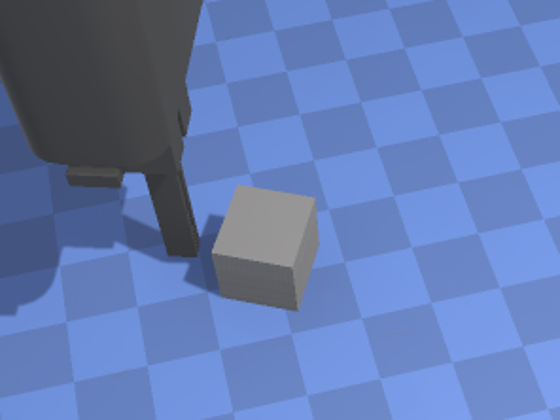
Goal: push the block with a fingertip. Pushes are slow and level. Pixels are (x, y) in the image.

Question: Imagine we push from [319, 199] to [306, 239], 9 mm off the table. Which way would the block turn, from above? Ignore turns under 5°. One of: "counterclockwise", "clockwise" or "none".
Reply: clockwise
